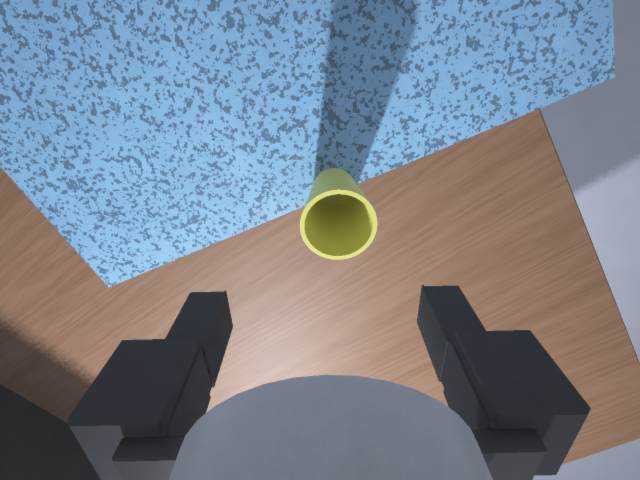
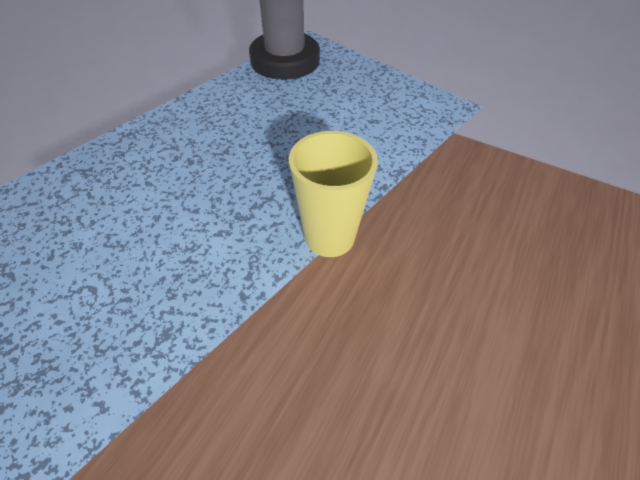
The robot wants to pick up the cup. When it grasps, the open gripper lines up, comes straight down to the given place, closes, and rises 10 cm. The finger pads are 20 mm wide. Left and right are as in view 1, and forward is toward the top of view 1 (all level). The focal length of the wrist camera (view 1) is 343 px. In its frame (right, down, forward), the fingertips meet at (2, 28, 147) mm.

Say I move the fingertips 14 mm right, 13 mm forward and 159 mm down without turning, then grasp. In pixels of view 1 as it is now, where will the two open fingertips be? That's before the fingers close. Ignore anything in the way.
(288, 171) and (387, 168)

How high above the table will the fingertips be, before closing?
53 mm

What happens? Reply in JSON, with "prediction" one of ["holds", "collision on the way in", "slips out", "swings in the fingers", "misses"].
{"prediction": "slips out"}
